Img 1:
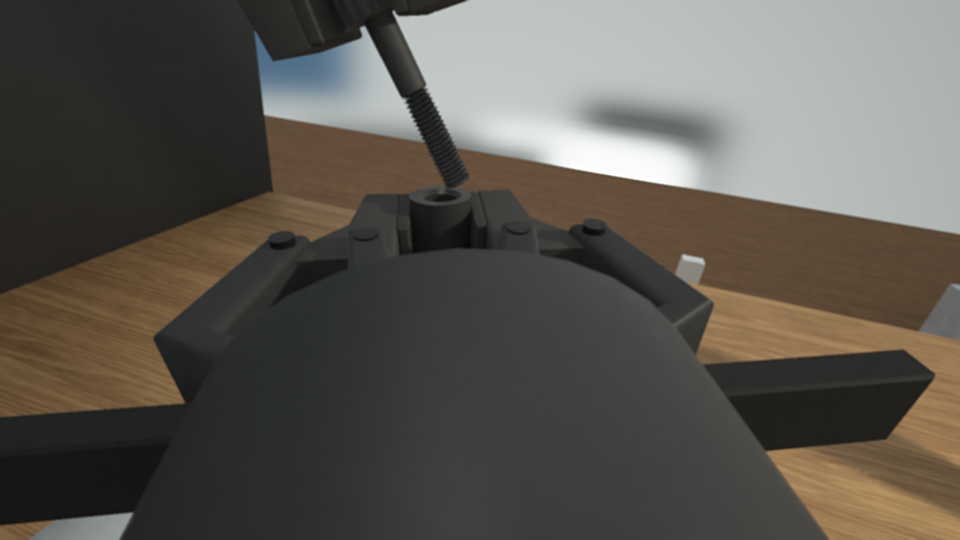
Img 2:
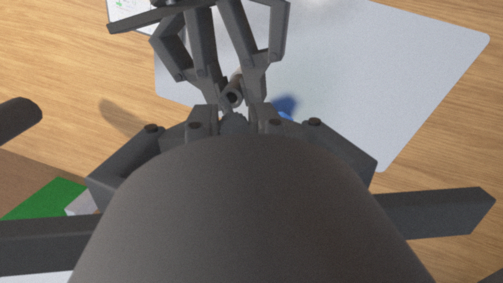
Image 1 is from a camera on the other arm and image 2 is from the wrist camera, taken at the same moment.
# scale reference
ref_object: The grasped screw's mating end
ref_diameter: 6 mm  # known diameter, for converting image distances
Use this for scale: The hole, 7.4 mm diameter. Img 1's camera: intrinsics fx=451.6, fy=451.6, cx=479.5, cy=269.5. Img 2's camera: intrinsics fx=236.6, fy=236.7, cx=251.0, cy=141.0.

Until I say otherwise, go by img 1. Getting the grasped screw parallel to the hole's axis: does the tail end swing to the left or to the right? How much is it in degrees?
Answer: Right, 25 degrees

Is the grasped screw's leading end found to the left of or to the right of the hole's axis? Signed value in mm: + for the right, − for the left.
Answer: 4.0

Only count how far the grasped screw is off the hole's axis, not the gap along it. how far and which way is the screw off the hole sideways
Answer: 4.0 mm right
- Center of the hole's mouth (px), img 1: (440, 195)
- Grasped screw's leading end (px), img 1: (458, 182)
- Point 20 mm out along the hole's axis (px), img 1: (437, 99)
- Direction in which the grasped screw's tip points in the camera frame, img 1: [0.41, 0.80, 0.43]
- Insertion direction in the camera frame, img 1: [-0.01, 0.89, 0.46]
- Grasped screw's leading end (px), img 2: (223, 99)
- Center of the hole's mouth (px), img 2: (231, 98)
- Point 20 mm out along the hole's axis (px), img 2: (221, 113)
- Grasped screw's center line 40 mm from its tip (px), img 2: (235, 130)
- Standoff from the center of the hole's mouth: 3.1 mm
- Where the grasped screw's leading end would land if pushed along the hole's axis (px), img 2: (224, 97)
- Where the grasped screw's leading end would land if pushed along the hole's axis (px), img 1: (458, 196)
